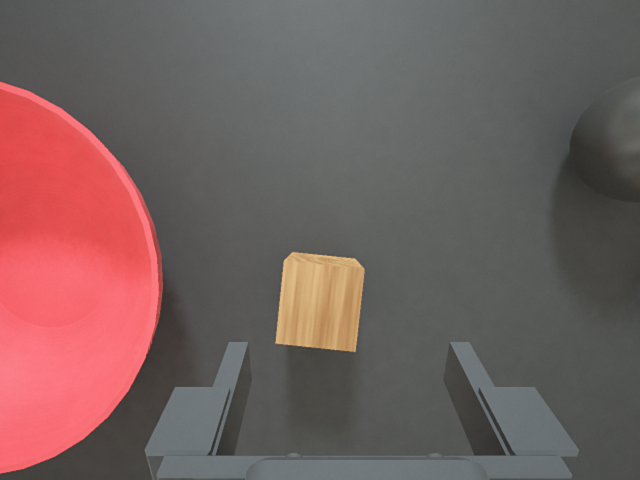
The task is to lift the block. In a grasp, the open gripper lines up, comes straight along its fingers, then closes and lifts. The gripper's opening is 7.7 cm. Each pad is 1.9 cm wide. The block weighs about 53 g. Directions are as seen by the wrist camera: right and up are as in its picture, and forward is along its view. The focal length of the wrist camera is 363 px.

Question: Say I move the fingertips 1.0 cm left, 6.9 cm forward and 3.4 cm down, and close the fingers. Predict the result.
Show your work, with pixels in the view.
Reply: Open fingertips: (255, 379) and (386, 379)
Their height above the table: 2.4 cm
Way in: clear.
Between the pads: nothing. They close 2.0 cm to the side of it.
Answer: The fingers miss it, and close on air.

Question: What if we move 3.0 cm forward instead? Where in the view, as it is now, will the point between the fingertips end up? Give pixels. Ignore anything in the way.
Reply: (343, 338)

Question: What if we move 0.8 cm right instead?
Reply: (367, 359)
